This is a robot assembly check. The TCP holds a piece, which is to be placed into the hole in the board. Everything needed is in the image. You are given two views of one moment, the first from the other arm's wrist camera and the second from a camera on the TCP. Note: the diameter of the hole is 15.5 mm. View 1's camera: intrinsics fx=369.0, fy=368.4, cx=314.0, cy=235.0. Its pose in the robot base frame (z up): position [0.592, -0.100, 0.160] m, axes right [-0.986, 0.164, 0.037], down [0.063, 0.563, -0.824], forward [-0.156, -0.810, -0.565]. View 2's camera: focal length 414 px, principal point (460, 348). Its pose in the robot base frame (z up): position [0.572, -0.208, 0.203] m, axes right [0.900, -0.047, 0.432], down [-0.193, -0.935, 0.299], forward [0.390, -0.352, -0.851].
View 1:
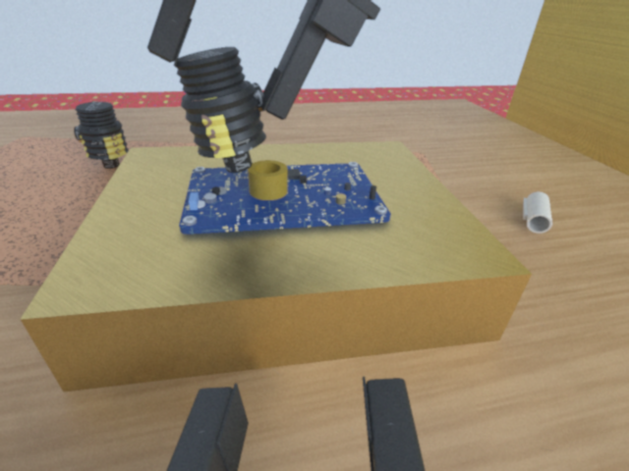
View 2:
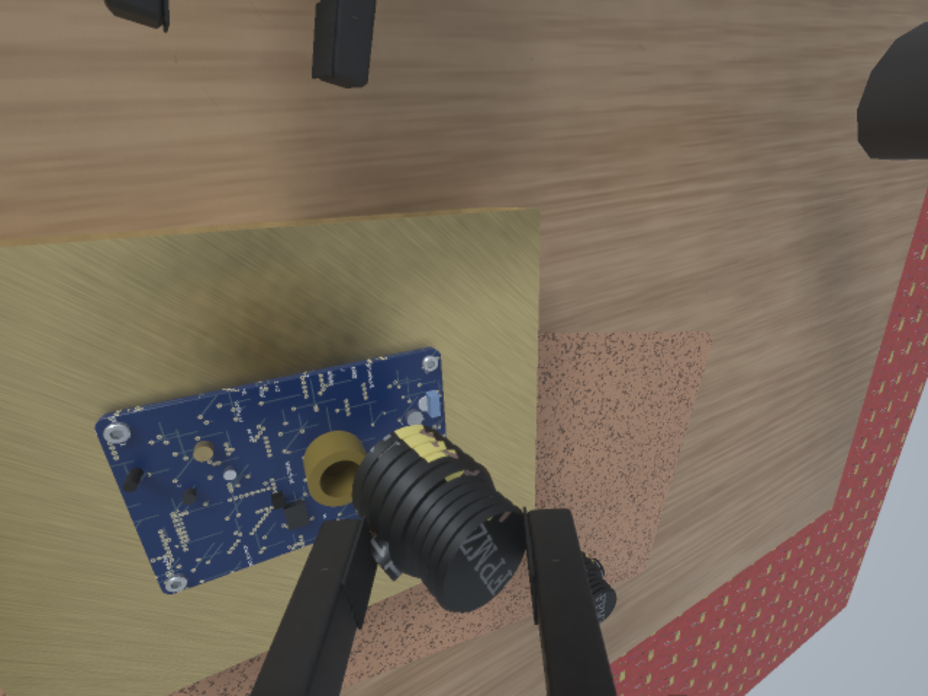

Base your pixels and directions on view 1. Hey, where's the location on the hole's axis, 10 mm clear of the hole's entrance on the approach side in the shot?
(267, 151)
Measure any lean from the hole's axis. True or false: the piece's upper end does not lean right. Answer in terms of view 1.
true
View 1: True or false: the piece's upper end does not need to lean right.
false
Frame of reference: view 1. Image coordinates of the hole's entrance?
(267, 167)
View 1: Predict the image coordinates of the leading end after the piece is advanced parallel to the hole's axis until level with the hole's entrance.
(240, 173)
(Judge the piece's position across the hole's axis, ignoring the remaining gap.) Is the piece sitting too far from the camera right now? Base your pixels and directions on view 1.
No
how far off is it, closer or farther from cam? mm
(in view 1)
closer, 6.7 mm
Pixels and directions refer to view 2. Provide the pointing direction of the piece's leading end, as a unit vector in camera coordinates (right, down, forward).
[-0.60, -0.27, 0.75]
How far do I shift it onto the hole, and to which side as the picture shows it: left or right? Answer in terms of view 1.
16.1 mm to the right
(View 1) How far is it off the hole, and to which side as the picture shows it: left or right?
16.1 mm to the left
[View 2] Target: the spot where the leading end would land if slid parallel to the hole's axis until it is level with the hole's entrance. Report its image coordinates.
(382, 451)
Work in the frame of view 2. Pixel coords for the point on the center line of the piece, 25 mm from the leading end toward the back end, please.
(420, 492)
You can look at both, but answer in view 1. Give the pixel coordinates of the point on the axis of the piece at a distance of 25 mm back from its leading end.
(226, 124)
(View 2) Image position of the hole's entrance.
(341, 478)
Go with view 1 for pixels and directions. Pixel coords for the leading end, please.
(239, 167)
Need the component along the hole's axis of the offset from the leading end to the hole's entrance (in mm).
4.0
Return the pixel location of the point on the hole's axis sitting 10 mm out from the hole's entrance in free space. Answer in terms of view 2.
(347, 495)
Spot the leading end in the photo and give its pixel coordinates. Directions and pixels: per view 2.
(385, 456)
